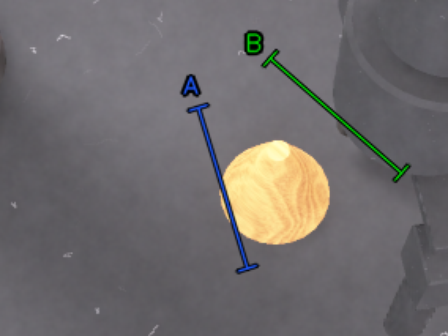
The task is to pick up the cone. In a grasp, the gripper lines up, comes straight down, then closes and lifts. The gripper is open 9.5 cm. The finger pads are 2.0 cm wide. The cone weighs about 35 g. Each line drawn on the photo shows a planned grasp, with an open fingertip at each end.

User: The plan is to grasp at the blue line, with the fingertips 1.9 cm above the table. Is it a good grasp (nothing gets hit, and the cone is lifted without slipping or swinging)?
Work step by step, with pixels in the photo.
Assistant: Open fingertips: (198, 107) and (247, 268)
Way in: clear.
The fingers overlap it by 0.7 cm from their tips.
They only catch its edge, so the first finger pushes it aside.
Answer: No
